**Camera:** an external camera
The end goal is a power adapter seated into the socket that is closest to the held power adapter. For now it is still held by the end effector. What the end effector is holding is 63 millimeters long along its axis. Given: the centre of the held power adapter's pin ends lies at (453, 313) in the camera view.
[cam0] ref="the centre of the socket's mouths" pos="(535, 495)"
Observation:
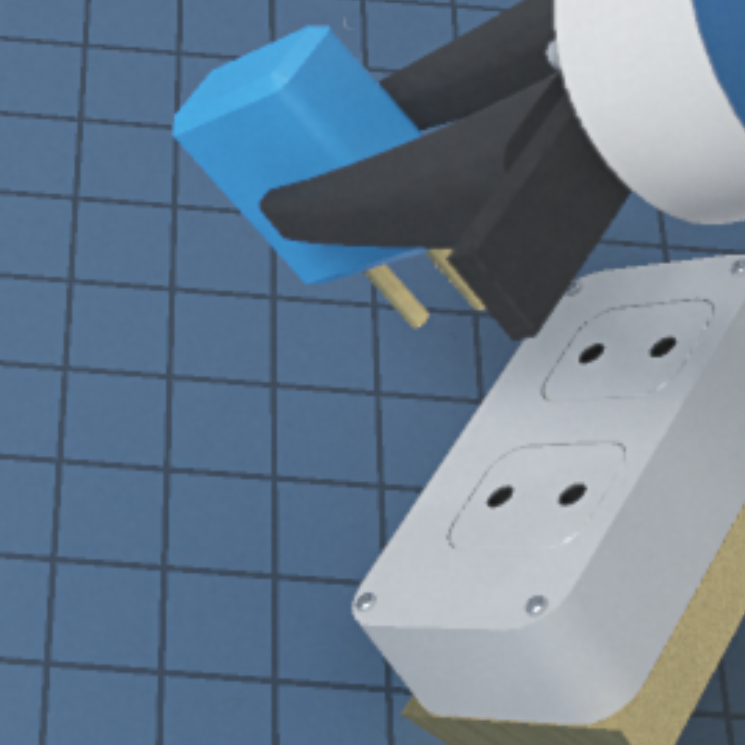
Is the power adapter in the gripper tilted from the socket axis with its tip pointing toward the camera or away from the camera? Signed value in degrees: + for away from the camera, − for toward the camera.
-5
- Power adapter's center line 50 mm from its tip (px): (285, 123)
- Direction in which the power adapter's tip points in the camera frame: [0.66, 0.74, 0.17]
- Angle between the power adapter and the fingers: 92°
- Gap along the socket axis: 41.4 mm
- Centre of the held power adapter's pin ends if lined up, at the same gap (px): (421, 339)
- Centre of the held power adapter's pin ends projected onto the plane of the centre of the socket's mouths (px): (566, 469)
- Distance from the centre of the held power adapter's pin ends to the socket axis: 7.9 mm
